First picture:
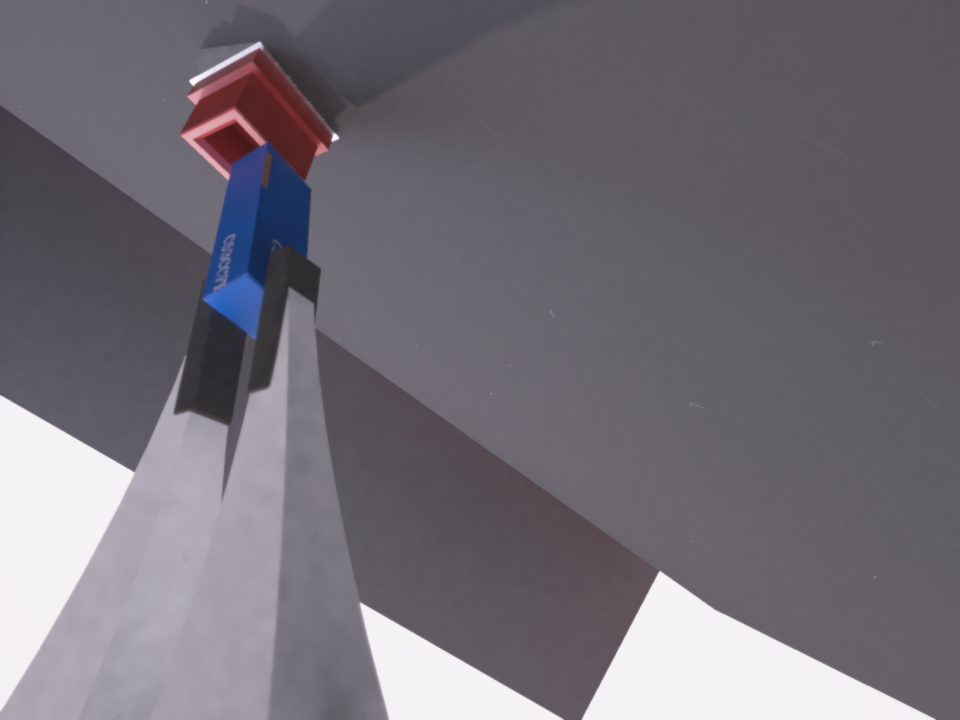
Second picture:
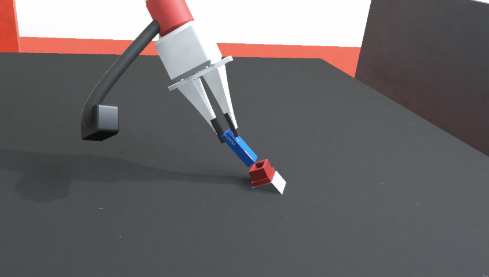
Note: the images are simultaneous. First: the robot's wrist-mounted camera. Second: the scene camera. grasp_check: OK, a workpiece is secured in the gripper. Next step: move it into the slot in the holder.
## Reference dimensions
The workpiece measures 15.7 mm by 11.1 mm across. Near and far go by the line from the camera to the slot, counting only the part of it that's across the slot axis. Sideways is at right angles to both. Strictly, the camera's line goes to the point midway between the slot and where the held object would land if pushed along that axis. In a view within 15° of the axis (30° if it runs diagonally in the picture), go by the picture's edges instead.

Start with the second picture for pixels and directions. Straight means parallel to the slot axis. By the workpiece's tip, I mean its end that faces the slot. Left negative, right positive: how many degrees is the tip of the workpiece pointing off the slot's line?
16.9°
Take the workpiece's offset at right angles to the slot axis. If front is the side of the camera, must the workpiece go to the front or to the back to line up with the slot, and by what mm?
To the front, 7.2 mm.
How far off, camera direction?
7.2 mm too far from the camera.
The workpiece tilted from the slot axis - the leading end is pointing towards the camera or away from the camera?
Towards
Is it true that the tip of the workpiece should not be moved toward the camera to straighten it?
Yes
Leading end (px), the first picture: (272, 176)
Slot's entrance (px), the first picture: (243, 159)
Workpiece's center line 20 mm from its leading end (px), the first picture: (266, 224)
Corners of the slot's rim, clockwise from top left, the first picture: (200, 141), (235, 124), (284, 176), (251, 190)
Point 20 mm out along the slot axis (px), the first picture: (216, 216)
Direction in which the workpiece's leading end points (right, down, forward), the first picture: [-0.15, -0.74, 0.65]
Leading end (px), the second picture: (252, 162)
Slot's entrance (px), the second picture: (258, 165)
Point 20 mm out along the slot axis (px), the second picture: (251, 150)
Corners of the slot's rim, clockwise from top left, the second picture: (255, 163), (264, 160), (261, 167), (251, 169)
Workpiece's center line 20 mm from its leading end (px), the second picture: (242, 149)
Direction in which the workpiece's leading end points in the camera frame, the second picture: [0.65, 0.74, 0.18]
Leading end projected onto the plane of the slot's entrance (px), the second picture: (254, 164)
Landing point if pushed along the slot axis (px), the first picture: (277, 166)
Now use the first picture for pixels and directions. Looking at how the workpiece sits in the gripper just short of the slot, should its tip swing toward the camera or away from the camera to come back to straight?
Its tip should swing 16.3° toward the camera.
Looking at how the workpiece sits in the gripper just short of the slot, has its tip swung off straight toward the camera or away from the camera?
Its tip has swung 16.3° away from the camera.
